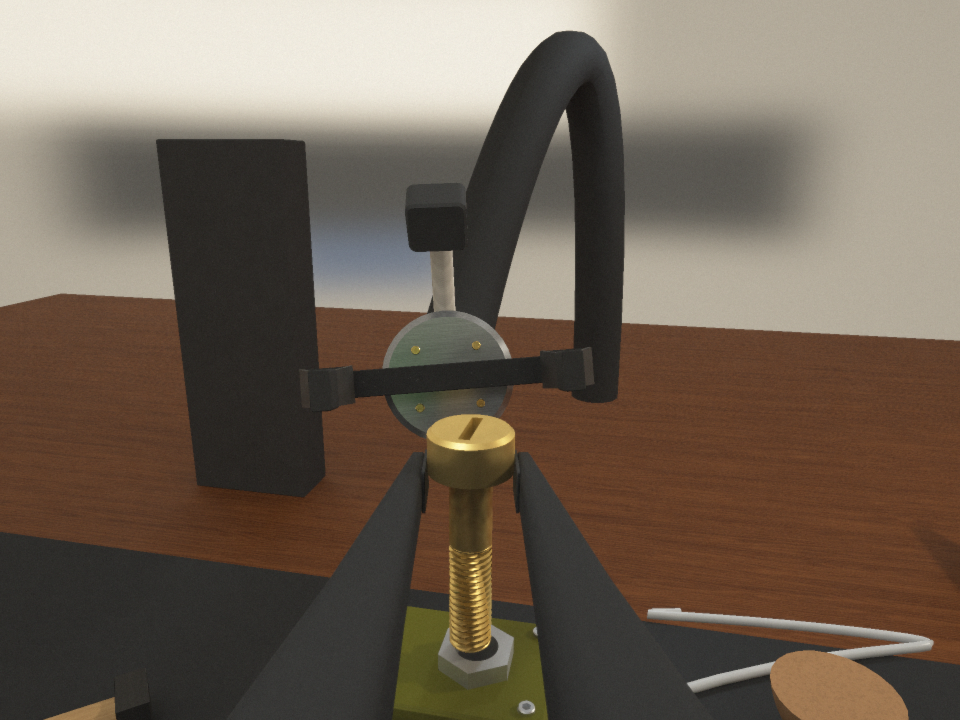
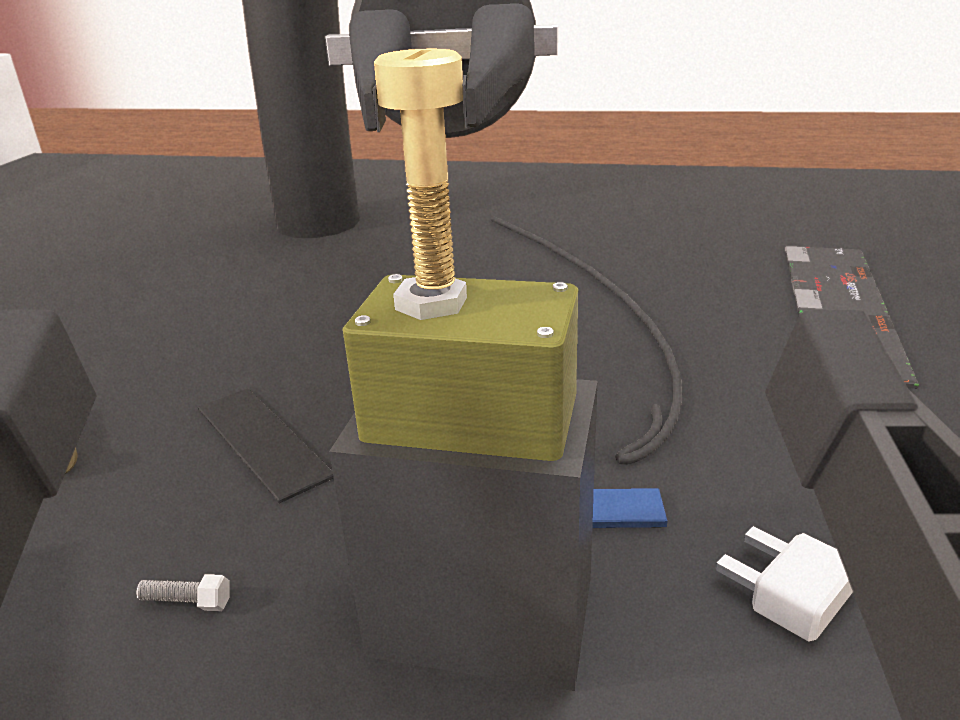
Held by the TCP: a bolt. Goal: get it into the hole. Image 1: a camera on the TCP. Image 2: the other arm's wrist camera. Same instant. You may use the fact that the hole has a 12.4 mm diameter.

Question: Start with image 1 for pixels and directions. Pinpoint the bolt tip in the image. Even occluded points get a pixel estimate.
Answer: (470, 639)
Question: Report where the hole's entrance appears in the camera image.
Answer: (476, 645)
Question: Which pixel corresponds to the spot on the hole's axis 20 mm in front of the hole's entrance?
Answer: (476, 584)
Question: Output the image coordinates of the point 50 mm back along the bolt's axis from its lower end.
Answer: (470, 478)
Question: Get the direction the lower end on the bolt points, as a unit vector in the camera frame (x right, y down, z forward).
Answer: [-0.01, 0.96, 0.28]
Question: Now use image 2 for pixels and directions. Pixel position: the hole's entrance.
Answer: (430, 288)
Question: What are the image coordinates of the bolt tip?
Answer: (435, 282)
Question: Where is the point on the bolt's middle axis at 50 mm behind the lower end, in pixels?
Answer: (421, 110)
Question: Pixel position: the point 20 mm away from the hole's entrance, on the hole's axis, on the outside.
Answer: (424, 224)
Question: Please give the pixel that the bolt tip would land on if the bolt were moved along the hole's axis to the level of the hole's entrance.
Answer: (436, 288)
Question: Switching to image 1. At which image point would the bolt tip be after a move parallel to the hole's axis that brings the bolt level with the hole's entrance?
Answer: (470, 645)
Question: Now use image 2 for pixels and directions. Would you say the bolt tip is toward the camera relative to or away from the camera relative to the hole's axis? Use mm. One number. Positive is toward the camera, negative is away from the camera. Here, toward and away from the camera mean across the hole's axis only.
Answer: 0.4
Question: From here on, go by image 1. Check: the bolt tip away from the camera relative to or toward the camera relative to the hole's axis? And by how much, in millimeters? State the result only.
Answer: Away, 0.2 mm
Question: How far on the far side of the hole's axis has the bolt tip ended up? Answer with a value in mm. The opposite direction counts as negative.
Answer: 0.2
